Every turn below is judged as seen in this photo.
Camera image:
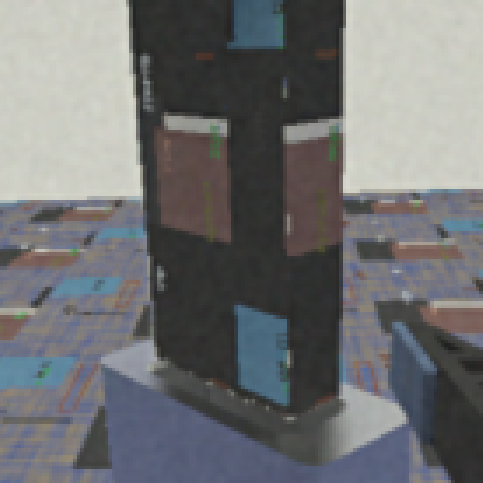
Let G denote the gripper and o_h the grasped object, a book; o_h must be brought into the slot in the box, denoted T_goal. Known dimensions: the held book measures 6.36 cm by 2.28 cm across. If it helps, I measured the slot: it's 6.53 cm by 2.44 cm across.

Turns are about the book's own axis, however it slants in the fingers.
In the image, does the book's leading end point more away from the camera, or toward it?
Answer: Away

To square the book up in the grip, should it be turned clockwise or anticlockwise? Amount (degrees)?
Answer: 30° anticlockwise

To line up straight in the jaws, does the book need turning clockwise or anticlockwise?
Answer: Anticlockwise
